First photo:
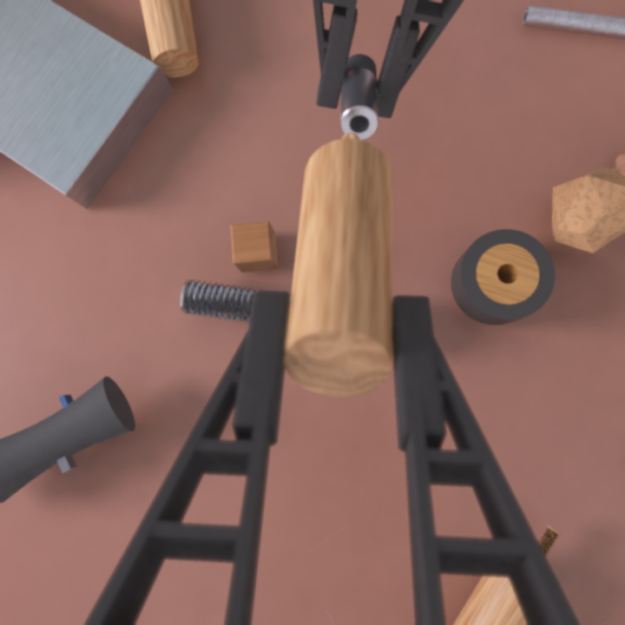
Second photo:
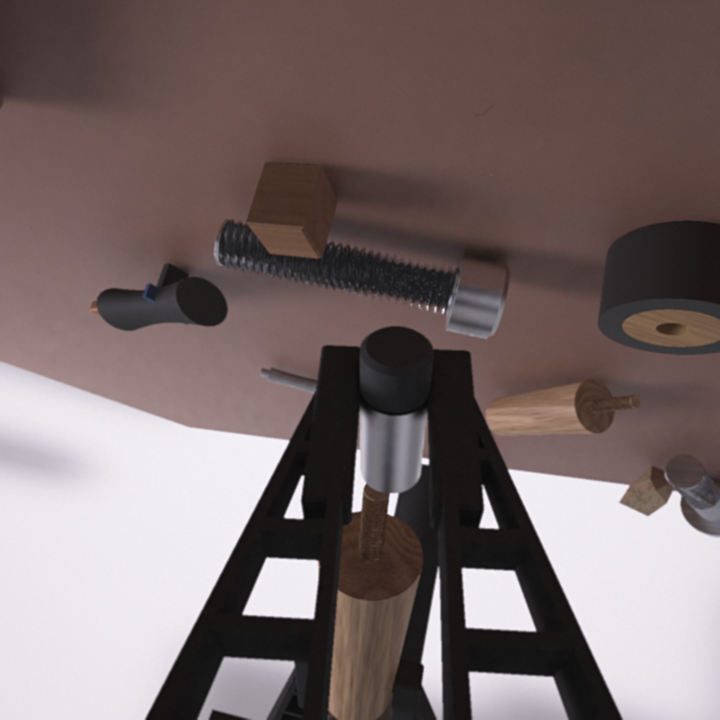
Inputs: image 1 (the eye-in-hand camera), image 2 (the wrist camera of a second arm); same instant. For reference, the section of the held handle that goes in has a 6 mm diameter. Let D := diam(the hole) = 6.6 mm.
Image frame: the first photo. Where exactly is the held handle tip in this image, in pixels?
[350, 140]

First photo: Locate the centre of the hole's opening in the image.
[359, 124]

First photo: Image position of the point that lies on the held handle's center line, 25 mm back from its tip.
[348, 185]

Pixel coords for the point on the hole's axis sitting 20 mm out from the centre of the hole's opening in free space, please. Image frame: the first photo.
[359, 163]

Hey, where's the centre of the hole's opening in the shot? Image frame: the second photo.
[390, 469]

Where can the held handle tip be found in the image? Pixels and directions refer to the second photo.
[376, 489]

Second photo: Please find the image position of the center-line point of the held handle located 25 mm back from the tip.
[369, 560]

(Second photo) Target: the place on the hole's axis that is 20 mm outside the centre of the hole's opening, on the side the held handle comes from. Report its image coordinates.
[387, 523]

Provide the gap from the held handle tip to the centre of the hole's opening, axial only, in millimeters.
8.4 mm

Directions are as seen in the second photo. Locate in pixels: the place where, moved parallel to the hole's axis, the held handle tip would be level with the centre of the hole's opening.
[377, 465]

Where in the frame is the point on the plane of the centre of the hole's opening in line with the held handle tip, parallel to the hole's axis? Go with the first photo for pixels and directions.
[350, 124]

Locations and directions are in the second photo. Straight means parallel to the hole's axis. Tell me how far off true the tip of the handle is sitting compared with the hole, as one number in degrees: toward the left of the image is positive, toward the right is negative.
-3°

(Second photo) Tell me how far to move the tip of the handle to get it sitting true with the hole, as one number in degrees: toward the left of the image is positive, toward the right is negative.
3°

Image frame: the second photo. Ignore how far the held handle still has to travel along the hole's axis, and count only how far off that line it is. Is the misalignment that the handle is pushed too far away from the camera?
Yes

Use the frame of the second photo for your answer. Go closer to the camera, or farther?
Closer.

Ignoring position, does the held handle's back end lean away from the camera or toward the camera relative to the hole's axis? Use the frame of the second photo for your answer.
toward

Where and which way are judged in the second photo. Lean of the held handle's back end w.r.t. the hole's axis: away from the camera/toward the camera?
toward
